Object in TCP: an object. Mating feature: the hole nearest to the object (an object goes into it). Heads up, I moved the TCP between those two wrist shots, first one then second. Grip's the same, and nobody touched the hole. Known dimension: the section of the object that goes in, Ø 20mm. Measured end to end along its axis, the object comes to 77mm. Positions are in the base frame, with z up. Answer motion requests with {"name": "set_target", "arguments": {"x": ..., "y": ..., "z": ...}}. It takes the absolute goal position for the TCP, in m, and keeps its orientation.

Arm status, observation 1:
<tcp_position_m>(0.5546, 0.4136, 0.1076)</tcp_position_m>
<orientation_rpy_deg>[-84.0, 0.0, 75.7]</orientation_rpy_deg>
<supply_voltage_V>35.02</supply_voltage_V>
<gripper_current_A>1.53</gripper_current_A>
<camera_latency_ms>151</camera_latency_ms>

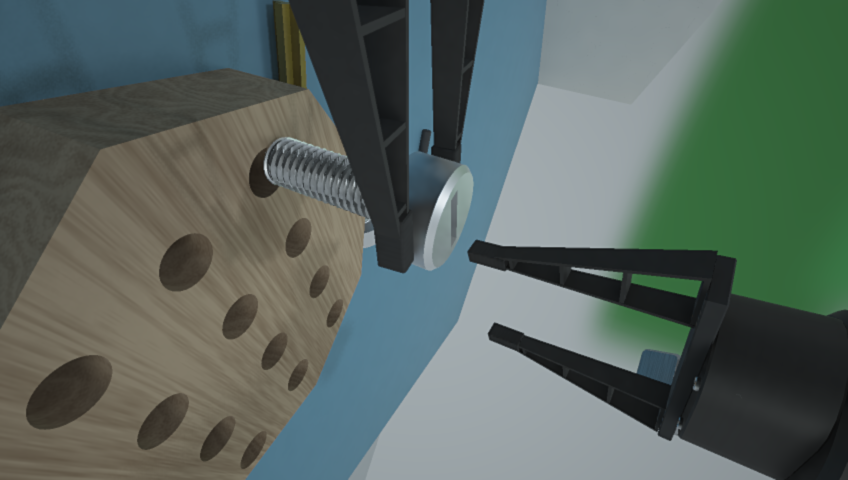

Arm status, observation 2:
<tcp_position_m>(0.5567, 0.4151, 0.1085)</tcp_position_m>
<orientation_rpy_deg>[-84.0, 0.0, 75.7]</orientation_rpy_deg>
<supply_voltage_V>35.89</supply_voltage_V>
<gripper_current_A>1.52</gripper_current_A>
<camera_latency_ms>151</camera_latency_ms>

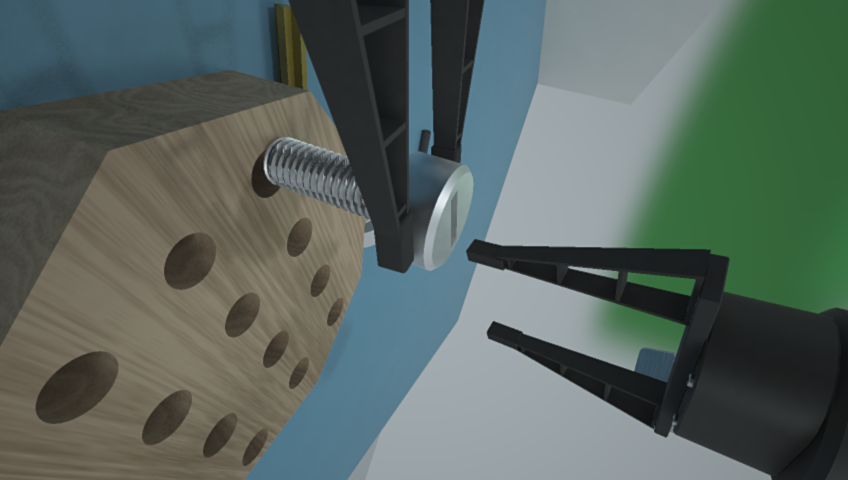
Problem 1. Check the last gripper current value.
1.52 A
